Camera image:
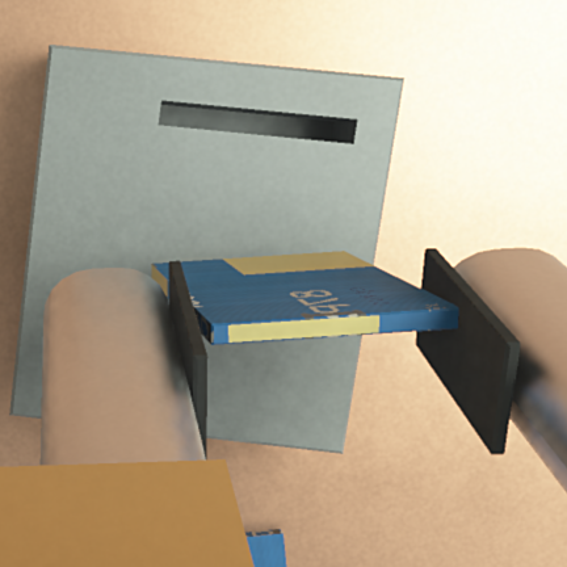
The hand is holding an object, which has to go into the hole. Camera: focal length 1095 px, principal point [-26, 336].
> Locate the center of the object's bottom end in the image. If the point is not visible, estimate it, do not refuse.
[247, 265]

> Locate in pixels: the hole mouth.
[257, 122]

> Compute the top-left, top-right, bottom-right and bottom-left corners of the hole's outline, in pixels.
[161, 100], [357, 119], [353, 144], [158, 125]

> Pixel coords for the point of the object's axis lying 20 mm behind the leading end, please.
[297, 299]

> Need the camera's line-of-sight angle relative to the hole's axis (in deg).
9

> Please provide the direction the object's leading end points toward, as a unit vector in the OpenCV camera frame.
[-0.02, -0.25, 0.97]

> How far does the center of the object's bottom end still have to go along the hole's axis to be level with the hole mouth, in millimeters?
Hard to tell when looking along the axis: about 3 to 19 mm. A side view would settle it.

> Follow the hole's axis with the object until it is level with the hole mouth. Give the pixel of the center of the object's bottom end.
[237, 258]

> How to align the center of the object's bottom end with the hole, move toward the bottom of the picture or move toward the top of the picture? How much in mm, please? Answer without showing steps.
17.6 mm up

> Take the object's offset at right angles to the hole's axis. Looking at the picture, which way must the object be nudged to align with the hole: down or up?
Up

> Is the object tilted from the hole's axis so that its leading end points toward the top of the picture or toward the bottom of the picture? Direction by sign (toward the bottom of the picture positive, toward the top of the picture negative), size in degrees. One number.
-4

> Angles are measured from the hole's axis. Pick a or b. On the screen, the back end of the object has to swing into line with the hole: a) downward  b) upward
b

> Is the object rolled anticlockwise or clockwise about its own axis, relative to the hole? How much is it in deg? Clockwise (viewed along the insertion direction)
9 deg anticlockwise

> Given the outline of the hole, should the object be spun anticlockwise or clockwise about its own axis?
clockwise

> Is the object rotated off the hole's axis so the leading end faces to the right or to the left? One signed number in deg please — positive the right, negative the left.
-6

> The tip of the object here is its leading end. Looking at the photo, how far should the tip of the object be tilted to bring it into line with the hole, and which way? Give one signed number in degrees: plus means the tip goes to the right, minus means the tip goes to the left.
6°

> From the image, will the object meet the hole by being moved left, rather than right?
No

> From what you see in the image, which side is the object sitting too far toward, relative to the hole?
The left

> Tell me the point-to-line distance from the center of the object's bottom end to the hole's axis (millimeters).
17.7
